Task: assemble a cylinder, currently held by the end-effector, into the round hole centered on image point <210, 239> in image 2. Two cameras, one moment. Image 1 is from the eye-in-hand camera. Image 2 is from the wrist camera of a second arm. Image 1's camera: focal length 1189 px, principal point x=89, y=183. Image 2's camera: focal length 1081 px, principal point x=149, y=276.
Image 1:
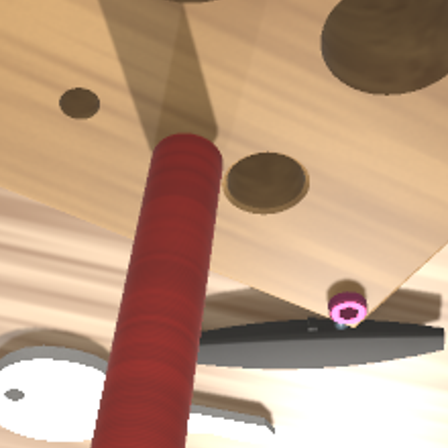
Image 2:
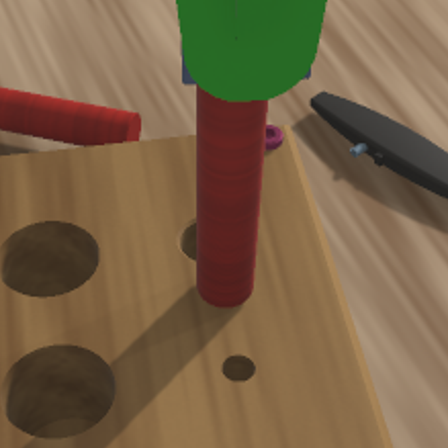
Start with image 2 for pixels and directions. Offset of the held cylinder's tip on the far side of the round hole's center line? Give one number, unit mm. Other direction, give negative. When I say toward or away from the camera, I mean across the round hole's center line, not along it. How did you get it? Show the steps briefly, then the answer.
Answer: Image 2: tip at x=225, y=284, round hole at x=210, y=239
Image 1: tip at x=187, y=161, round hole at x=265, y=183
Let g be the gap along the axis, d the offset away from image 2's camera, and s the offset to the right in image 2
s ≈ 2.6 mm
In image 2 it looks -7.2 mm out along the axis: 0.69 g + 0.72 d - 0.01 s = -7.2
In image 1 it looks -9.9 mm across the axis (right is positive): 0.7 d - 0.72 s = -9.9
Solving: g = 1.6 mm, d = -11.5 mm
=> -11.5
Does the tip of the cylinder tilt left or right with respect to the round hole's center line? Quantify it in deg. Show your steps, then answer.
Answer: Tip at x=225, y=284
30 mm back along its center line: x=229, y=164
If it were straight, that would be at x=227, y=143
The difference has a component of 2.1 px right
At about 7.12 px/mm, that's 2.1 / 7.12 = 0.3 mm
Its rear end leans asin(0.3 / 30) = 1° that way, so its tip points left
=> Left, 1 degree
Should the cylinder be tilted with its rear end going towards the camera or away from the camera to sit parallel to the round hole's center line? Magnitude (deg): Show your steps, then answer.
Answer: Tip at x=225, y=284
30 mm back along its center line: x=229, y=164
If it were straight, that would be at x=227, y=143
The difference has a component of 19.4 px towards the camera
At about 4.74 px/mm, that's 19.4 / 4.74 = 4.1 mm
Its rear end leans asin(4.1 / 30) = 8° that way, so its tip points away from the camera
=> Away, 8 degrees
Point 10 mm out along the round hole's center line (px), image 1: x=270, y=238
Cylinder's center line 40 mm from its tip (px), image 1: x=146, y=399
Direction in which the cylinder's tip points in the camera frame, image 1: [0.17, -0.63, 0.76]
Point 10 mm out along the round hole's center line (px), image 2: x=210, y=197
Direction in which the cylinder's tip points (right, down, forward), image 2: [0.04, 0.56, 0.83]
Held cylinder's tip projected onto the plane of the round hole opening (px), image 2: x=224, y=290
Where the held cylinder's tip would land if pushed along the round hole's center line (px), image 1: x=187, y=153
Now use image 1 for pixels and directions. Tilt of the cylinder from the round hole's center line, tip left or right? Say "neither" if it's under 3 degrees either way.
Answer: Right
